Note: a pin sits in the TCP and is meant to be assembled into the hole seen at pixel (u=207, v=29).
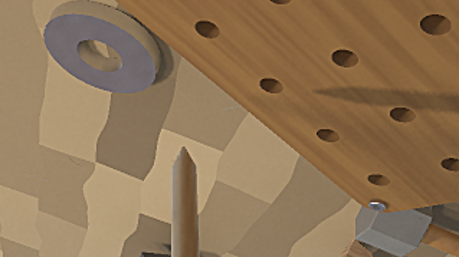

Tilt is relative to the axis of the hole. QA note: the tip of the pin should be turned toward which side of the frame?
Right
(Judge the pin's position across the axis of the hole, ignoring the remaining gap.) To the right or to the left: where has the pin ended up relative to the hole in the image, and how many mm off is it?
To the right, 4 mm
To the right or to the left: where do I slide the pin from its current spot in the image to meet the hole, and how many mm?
To the left, 4 mm
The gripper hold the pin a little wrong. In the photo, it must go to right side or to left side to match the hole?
Left side
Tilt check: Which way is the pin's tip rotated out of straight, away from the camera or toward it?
The tip is rotated 30.0° away from the camera.
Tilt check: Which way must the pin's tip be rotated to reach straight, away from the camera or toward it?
The tip must be rotated 30.0° toward the camera.
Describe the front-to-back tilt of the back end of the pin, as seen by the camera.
Leaning toward the camera
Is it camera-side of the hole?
No.
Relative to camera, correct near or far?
Near
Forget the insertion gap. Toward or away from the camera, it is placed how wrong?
Too far away from the camera
